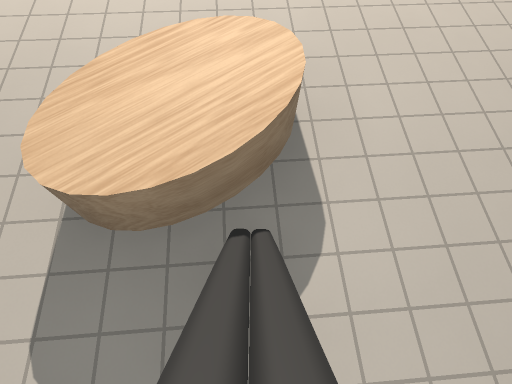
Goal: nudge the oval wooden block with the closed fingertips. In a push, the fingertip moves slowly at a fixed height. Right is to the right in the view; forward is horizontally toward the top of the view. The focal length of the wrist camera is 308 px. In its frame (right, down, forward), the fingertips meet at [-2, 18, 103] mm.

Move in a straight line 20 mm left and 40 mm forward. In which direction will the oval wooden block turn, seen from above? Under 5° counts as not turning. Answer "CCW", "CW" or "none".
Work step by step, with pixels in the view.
The push goes from [250, 244] to [200, 146].
In the view, it goes mostly up.
The center of mass is at [184, 118]. Projected to the push's height, it's at [188, 129].
The push's line passes through the center of mass.
Pushing up, through the center of mass, slides it with almost no turn.
Answer: none
